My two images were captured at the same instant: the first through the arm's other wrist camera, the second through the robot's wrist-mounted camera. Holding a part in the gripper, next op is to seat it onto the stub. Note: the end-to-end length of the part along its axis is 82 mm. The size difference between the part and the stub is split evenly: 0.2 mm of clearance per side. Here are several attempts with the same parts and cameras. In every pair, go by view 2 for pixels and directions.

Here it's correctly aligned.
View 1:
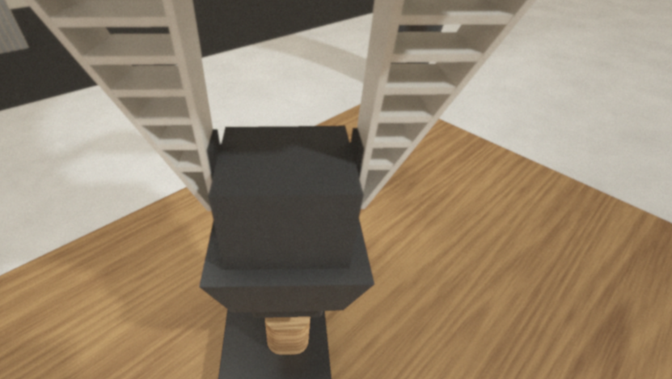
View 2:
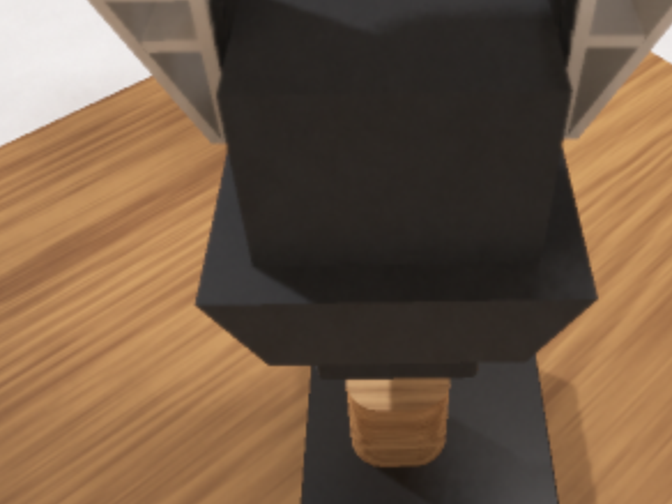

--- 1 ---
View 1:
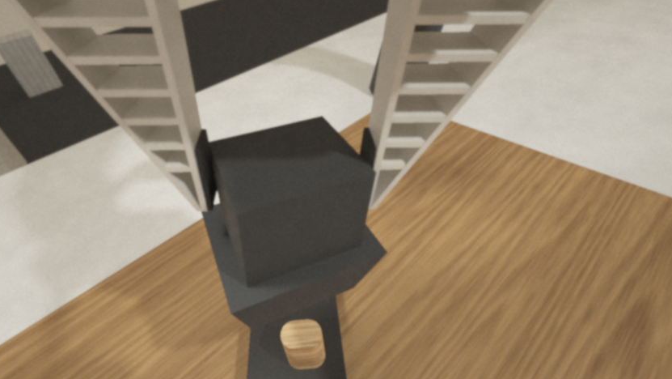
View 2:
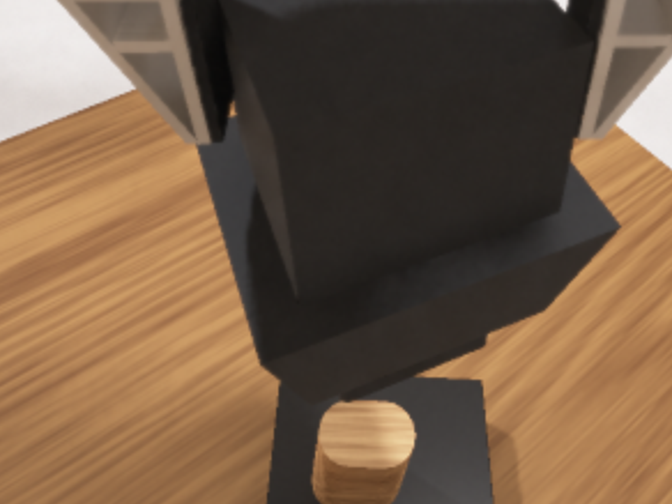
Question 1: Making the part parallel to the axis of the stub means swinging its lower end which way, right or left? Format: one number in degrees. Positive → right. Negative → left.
-7.7
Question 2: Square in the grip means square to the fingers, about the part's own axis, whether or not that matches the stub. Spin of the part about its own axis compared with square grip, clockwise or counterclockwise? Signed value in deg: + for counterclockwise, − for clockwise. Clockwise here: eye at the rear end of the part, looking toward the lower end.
21.9
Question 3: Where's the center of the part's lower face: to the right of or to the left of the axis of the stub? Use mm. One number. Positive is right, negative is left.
0.3
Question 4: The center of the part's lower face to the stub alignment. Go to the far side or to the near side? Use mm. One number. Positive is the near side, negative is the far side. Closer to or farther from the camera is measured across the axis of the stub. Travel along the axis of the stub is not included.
2.2
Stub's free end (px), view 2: (367, 433)
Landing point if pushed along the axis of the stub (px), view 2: (370, 424)
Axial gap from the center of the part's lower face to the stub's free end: 46.9 mm

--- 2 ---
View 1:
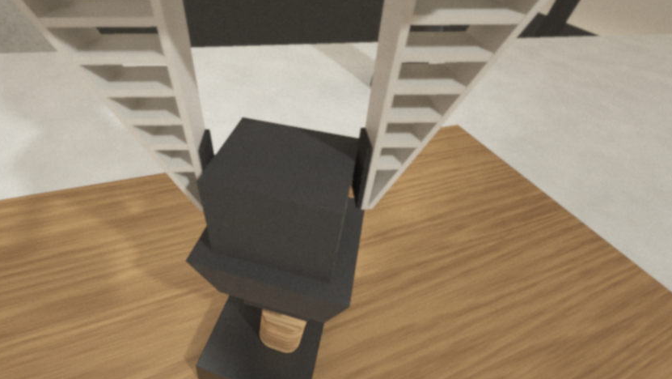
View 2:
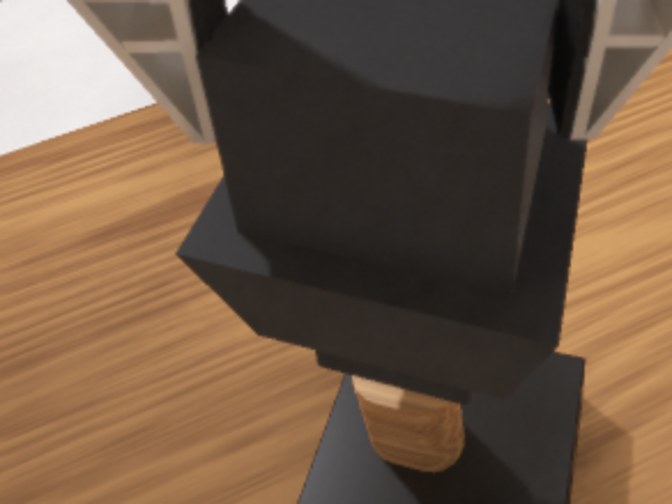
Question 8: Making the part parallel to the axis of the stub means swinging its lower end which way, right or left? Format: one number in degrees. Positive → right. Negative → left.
5.3
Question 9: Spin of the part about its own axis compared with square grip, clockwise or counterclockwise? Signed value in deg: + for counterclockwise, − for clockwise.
-16.9
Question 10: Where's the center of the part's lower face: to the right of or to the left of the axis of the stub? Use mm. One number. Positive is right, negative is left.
2.6
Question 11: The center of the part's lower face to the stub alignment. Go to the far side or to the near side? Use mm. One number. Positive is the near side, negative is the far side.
-2.2
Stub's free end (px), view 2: (403, 373)
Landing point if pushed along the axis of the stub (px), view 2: (417, 380)
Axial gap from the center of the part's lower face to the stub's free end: 19.2 mm

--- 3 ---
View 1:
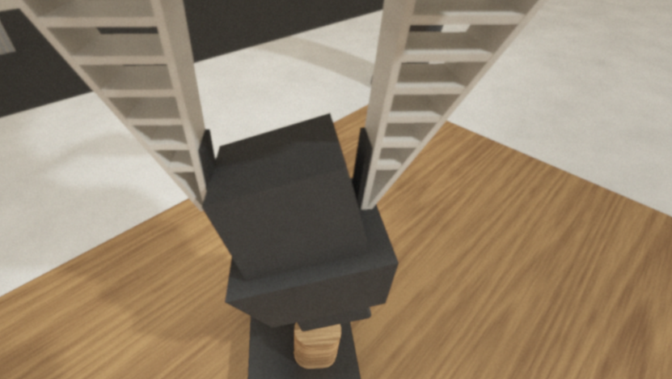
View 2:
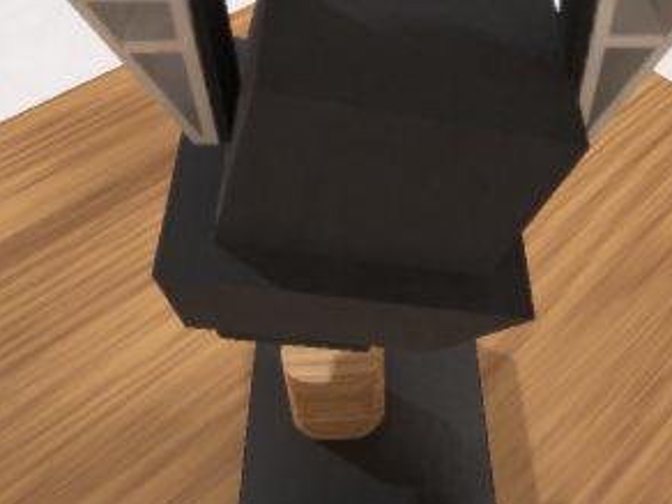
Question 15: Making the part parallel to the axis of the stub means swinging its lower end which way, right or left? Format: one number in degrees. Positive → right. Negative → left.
16.0
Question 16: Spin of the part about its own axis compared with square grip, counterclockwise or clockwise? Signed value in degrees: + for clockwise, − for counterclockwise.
-0.8
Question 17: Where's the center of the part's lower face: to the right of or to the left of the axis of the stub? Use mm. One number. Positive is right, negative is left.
-5.4
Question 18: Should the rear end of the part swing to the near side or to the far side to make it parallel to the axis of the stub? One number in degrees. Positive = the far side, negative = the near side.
9.1
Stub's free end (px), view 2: (332, 349)
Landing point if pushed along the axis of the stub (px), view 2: (308, 353)
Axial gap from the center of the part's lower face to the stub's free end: 25.5 mm

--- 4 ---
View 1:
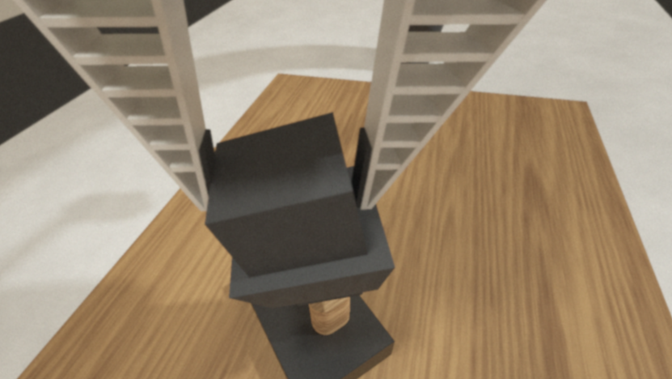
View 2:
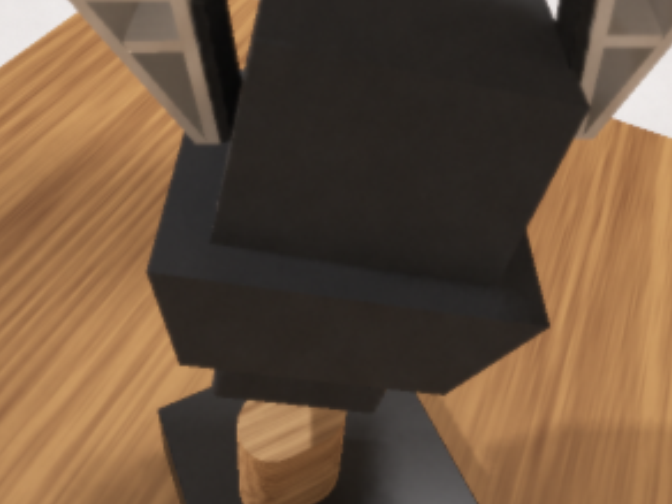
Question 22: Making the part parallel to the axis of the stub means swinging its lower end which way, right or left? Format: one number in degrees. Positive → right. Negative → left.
10.2
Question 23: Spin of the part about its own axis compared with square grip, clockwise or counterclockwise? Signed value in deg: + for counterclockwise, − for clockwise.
2.4
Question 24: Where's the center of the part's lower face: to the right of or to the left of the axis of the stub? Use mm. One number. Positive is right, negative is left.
0.7
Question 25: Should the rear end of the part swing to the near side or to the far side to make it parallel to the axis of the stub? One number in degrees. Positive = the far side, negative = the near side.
-3.4
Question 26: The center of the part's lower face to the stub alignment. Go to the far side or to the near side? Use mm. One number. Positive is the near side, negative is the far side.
2.0
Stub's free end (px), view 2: (292, 414)
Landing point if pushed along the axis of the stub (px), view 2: (296, 405)
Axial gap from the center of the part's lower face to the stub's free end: 21.7 mm

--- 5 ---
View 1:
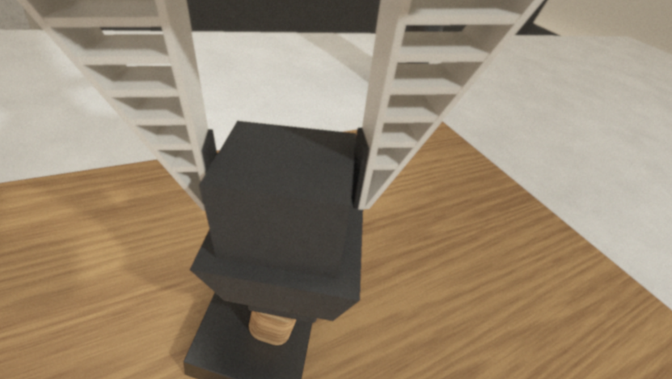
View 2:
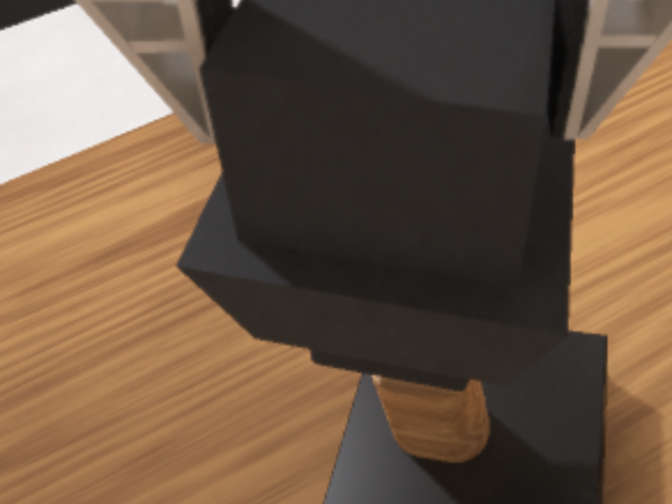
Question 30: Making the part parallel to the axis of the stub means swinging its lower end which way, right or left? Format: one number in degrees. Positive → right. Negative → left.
8.8
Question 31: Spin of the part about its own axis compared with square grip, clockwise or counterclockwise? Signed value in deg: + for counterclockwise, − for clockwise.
-12.0
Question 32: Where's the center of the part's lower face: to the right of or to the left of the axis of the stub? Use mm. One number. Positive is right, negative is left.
-2.4
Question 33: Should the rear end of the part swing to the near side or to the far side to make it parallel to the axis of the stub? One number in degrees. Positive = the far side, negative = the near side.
4.9
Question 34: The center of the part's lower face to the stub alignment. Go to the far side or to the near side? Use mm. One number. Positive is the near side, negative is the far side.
1.3
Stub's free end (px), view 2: (421, 359)
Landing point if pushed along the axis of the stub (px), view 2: (409, 358)
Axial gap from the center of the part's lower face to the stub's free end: 13.2 mm
